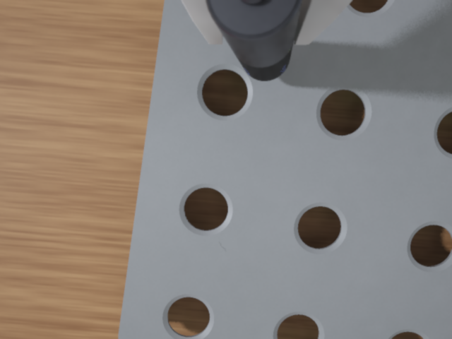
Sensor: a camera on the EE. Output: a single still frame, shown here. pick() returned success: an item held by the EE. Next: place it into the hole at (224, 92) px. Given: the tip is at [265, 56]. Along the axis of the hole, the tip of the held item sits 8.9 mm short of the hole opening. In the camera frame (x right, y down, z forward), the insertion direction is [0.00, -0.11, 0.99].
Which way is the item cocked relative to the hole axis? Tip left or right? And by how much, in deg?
9° right
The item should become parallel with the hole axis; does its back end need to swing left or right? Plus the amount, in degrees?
9° right
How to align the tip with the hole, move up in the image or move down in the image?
down
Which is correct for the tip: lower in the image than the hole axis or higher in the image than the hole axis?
higher
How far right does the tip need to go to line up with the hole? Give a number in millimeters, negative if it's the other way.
-11.9
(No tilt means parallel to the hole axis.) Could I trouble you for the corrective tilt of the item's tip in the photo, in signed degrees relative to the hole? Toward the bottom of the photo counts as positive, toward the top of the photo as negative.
+2°
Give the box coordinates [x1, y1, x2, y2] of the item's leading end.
[241, 30, 290, 81]
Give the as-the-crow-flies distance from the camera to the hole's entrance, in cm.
10.8 cm
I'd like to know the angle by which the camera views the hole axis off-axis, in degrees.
7
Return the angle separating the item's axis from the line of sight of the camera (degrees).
11
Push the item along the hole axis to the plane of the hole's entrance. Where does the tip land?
[262, 62]
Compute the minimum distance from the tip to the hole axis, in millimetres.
15.1
